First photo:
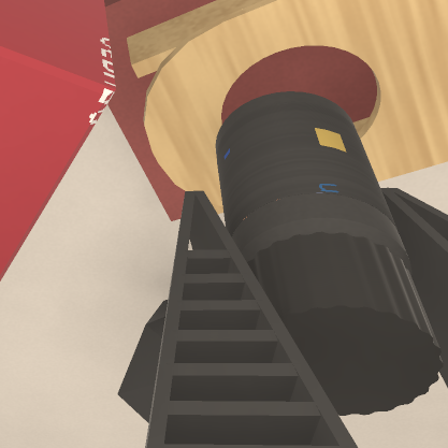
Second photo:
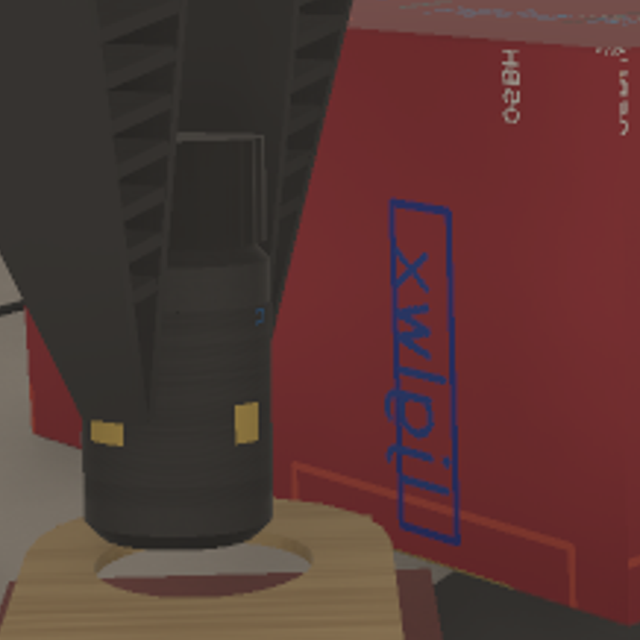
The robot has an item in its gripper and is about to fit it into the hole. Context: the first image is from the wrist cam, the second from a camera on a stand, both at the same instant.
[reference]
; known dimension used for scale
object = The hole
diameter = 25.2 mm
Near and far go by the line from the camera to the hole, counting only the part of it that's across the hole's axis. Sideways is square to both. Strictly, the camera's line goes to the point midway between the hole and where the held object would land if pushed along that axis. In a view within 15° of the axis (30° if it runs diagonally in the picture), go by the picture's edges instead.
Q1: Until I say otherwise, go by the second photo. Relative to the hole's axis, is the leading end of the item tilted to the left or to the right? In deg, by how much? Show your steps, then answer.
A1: Leading end at (178, 534)
30 mm back along its center line: (175, 276)
If it were straight, that would be at (166, 280)
The difference has a component of 9.1 px to the right
At about 8.74 px/mm, that's 9.1 / 8.74 = 1.0 mm
Its back end leans asin(1.0 / 30) = 2° that way, so its leading end points to the left
Answer: Left, 2°
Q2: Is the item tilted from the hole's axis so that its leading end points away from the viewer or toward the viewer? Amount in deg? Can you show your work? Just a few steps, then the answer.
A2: If it were straight, the item would be seen about 73° from end-on
It's seen about 78° from end-on
Its back end leans 78 - 73 = 5° away from the viewer, so its leading end points toward the viewer
Answer: Toward, 5°
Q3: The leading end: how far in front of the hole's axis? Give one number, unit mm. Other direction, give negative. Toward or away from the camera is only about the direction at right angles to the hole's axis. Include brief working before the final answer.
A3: The second photo: leading end at (178, 534), hole at (203, 561)
The first photo: leading end at (282, 137), hole at (298, 109)
Let g be the gap along the axis, d the offset away from the second photo's camera, and s the offset to the right in the second photo
s ≈ -2.8 mm
In the second photo it looks 3.3 mm out along the axis: 0.95 g + 0.31 d = 3.3
In the first photo it looks -4.4 mm across the axis (right is positive): -1.0 d + 0.02 s = -4.4
Solving: g = 2.1 mm, d = 4.3 mm
Answer: -4.3
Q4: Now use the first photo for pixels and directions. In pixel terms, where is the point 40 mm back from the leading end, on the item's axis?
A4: (330, 323)
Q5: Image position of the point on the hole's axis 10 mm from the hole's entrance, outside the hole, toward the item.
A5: (316, 144)
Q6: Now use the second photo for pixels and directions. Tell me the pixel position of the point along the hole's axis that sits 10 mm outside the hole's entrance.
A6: (199, 477)
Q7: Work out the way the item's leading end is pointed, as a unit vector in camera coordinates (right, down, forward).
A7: [0.01, 1.00, 0.08]
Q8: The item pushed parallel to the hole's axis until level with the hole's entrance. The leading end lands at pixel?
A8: (179, 551)
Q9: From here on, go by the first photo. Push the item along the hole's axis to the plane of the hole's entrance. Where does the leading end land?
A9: (279, 131)
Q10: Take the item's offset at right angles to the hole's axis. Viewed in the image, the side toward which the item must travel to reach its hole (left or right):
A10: Right
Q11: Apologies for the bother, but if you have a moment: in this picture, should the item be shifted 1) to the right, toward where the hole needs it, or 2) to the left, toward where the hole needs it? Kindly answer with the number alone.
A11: 1
